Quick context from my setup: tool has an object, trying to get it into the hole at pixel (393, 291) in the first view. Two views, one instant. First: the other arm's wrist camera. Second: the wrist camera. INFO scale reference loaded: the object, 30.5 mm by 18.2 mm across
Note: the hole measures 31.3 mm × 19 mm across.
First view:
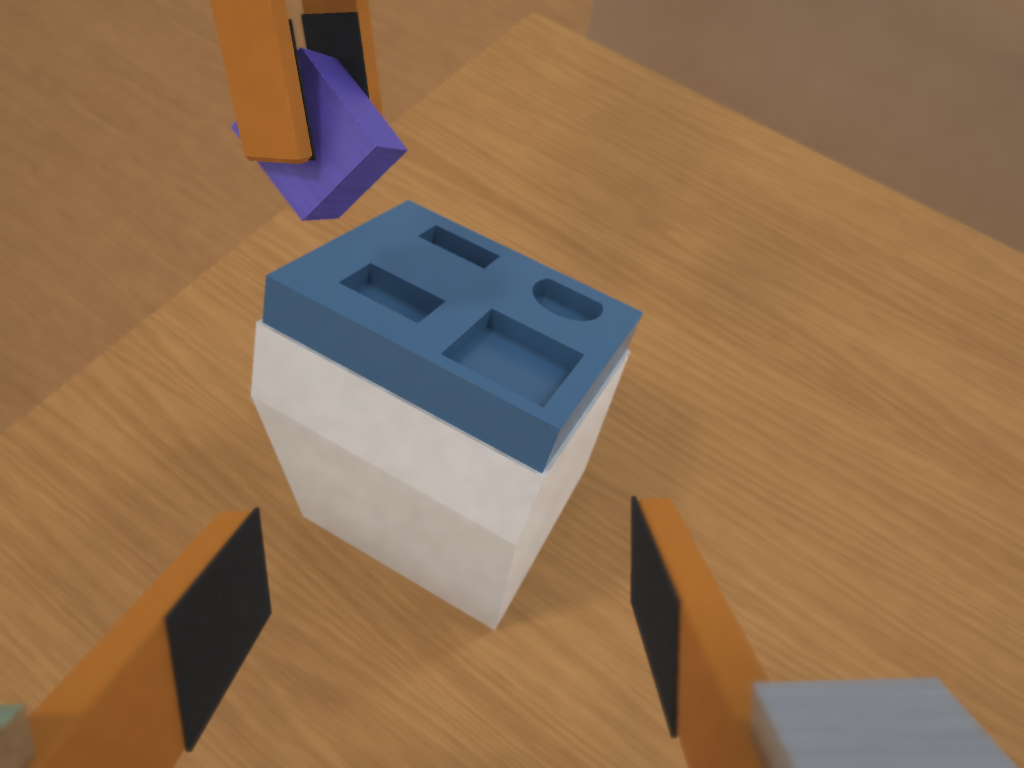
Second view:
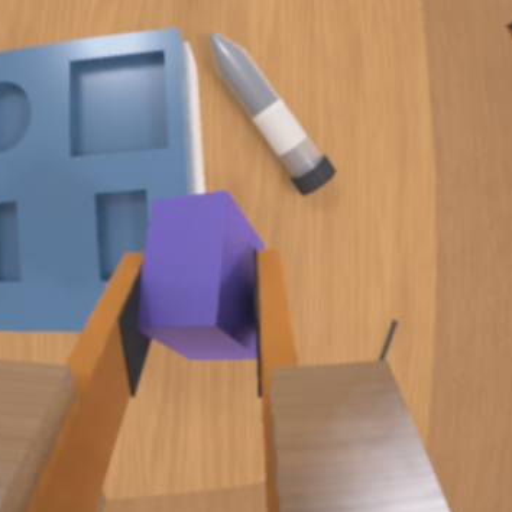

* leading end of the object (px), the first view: (286, 175)
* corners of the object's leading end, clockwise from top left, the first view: (230, 127), (272, 132), (337, 218), (301, 221)
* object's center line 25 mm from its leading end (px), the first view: (347, 110)
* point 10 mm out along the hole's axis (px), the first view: (398, 266)
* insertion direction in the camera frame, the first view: [-0.26, 0.76, 0.60]
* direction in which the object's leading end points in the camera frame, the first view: [-0.74, 0.56, 0.38]
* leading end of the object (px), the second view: (228, 302)
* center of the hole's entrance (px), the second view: (122, 235)
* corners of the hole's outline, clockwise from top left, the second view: (94, 193), (146, 189), (152, 279), (100, 281)
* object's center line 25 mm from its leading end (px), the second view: (188, 264)
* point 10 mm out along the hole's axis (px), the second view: (115, 236)
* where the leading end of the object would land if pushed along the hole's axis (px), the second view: (234, 284)
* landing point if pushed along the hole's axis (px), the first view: (274, 310)
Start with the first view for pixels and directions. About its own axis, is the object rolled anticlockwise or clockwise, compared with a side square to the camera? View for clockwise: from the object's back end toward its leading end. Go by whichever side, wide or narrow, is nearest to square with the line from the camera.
clockwise
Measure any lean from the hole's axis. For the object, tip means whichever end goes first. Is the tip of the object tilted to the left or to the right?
The tip is tilted to the left.
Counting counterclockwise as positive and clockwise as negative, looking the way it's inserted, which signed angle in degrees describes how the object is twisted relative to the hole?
-3°
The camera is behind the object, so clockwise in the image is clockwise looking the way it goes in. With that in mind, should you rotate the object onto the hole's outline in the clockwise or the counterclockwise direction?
Rotate it in the counterclockwise direction.
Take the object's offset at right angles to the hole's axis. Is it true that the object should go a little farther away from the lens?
Yes
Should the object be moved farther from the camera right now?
Yes
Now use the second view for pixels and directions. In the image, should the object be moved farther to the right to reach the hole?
No
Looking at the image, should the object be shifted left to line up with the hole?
Yes
